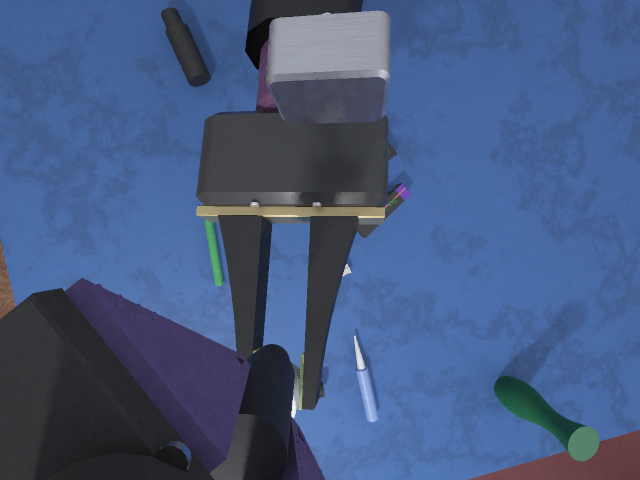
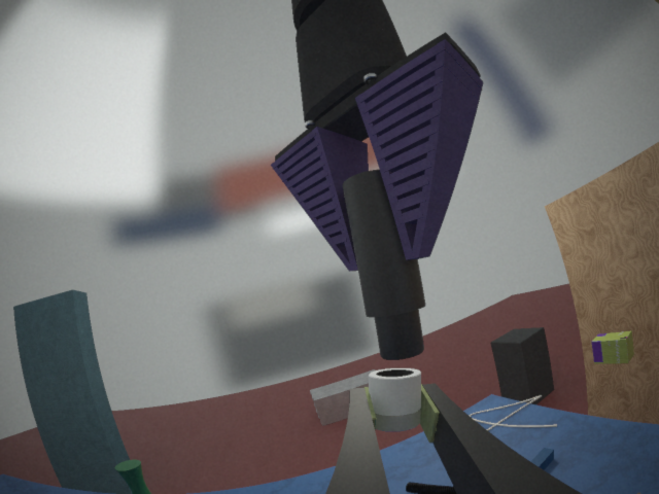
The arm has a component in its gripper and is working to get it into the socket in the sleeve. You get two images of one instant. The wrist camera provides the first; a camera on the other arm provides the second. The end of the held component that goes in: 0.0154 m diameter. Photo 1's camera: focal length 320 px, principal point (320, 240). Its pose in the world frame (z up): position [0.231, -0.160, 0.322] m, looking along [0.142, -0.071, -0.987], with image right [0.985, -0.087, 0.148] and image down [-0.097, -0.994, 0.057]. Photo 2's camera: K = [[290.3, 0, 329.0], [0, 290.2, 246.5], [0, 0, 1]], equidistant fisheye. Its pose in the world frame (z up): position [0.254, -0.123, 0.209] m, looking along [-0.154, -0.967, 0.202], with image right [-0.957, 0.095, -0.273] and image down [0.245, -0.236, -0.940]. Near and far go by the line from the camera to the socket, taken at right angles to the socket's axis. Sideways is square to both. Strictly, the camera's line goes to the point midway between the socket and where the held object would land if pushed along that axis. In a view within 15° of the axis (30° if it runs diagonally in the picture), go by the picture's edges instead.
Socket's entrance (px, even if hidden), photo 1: (271, 406)
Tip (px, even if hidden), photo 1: (271, 361)
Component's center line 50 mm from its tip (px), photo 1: (251, 429)
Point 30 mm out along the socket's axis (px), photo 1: (251, 453)
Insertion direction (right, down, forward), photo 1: [0.11, -0.08, 0.99]
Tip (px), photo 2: (402, 353)
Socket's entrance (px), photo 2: (394, 373)
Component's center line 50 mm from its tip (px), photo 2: (377, 211)
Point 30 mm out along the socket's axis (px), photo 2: (393, 306)
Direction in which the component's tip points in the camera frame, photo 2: [0.17, 0.98, -0.14]
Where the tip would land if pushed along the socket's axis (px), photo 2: (402, 388)
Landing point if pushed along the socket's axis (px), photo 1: (278, 349)
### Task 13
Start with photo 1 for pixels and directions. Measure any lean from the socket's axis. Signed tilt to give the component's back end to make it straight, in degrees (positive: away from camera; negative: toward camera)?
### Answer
+8°
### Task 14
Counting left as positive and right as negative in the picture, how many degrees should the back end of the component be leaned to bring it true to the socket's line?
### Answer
5°
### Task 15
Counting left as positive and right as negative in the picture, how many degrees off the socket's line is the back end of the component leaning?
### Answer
-5°
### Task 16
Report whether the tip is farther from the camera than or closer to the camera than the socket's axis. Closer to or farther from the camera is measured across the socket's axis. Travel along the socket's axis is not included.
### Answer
Closer
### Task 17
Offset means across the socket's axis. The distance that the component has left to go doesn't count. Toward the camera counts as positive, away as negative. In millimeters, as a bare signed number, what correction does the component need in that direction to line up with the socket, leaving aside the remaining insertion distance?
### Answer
-27
